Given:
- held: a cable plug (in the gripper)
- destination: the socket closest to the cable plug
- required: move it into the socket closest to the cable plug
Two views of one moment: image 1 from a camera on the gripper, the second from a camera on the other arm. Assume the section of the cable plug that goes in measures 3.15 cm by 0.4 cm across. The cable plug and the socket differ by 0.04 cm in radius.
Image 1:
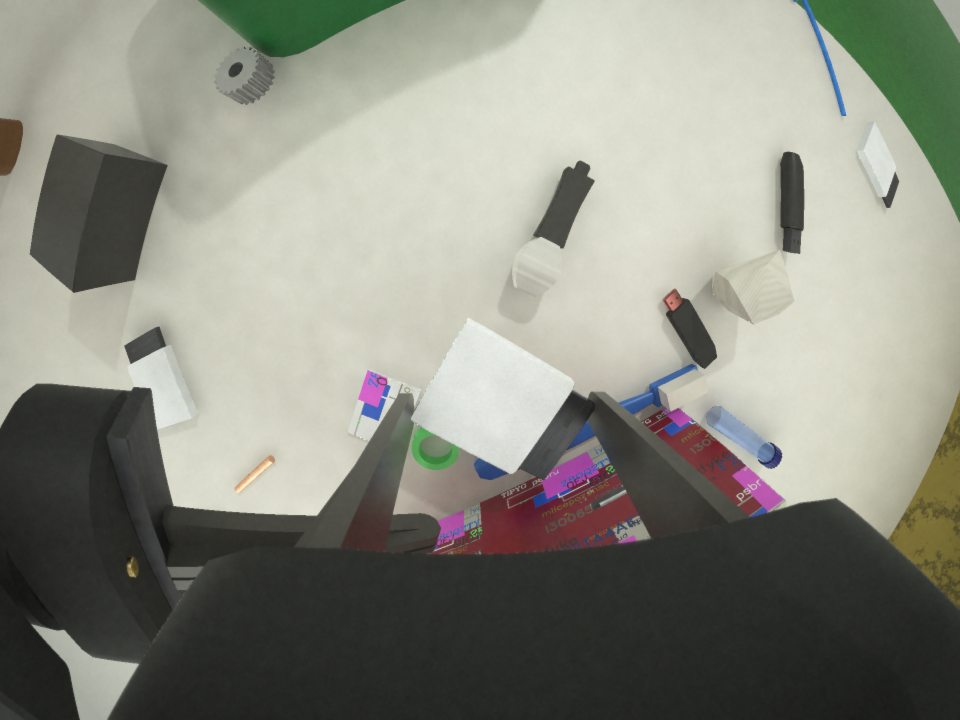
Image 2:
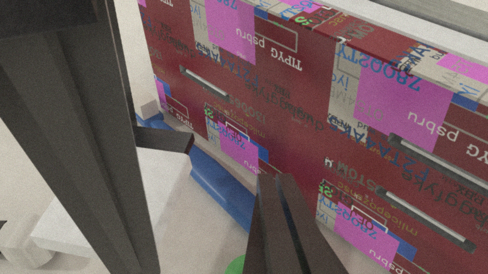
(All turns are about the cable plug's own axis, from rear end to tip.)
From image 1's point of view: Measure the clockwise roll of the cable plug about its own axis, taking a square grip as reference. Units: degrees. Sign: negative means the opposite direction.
3
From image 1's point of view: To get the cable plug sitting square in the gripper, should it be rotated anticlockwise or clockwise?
Anticlockwise
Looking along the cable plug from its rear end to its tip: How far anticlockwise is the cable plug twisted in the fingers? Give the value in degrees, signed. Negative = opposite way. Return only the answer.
-3
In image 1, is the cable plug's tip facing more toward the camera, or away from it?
Away
